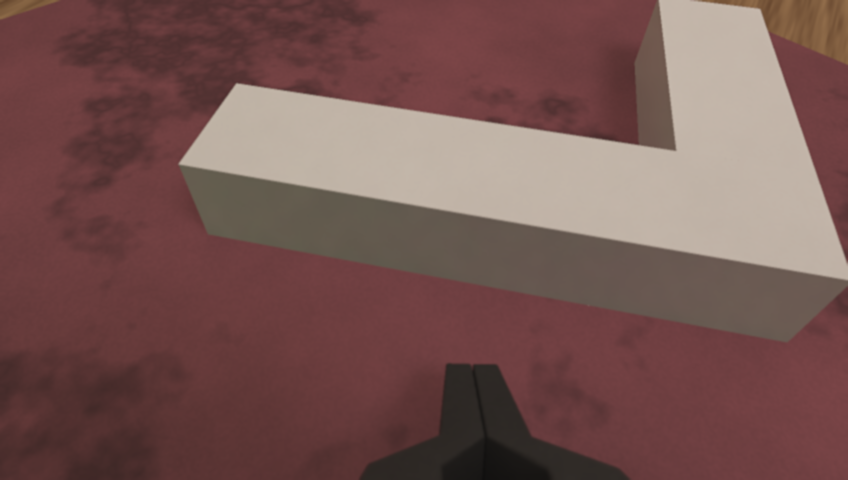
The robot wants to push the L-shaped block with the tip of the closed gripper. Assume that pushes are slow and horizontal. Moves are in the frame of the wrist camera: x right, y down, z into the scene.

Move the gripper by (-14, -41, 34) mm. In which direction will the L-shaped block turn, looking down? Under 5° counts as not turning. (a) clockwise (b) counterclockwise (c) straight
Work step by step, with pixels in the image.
The push goes from (470, 398) to (400, 187).
In the image, it goes mostly up.
The center of mass is at (578, 166). Projected to the push's height, it's at (573, 179).
The push's line passes left of the center of mass.
Pushing up, left of the center of mass, turns it clockwise.
Answer: a
